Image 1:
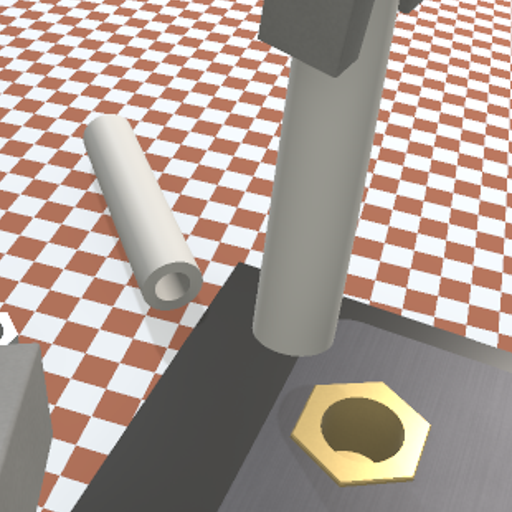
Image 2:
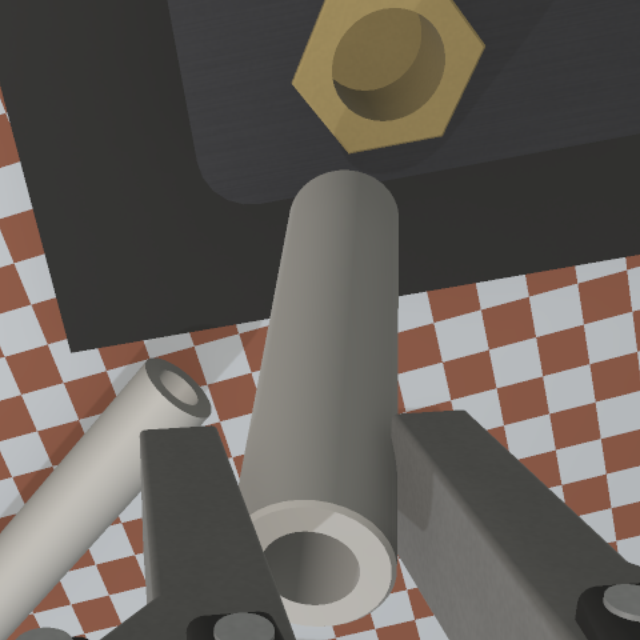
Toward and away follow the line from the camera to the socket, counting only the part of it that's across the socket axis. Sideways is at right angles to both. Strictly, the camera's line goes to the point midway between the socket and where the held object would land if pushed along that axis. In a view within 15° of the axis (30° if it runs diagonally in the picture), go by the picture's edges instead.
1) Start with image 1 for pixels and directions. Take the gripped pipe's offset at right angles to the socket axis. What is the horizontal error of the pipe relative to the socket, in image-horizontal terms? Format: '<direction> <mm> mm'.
left 19.4 mm
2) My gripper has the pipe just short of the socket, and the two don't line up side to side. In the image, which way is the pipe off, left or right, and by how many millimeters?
Left, 19.4 mm
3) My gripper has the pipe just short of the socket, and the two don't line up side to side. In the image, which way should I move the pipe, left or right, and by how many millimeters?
Right, 19.4 mm
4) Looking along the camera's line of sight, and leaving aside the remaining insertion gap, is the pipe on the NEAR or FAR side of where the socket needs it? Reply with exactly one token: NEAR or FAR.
FAR
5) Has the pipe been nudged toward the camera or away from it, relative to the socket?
Away from it
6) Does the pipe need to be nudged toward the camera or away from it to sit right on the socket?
Toward it
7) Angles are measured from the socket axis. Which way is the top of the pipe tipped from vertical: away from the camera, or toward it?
away
